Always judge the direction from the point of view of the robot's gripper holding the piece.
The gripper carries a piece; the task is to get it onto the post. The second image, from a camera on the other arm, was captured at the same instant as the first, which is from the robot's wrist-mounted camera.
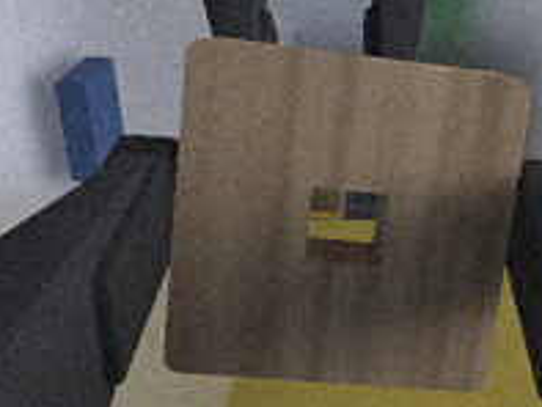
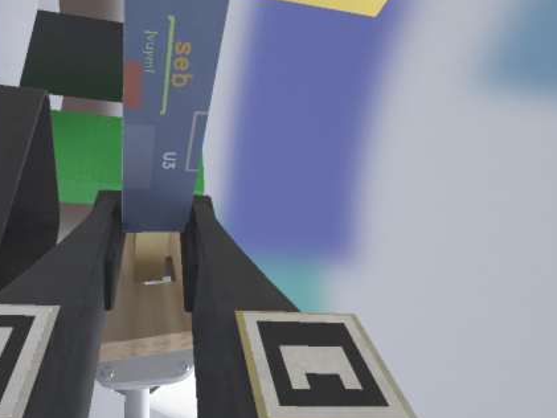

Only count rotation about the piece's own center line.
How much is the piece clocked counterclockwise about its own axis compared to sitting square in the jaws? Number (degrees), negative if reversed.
-3.3
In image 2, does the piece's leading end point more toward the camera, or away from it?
Toward
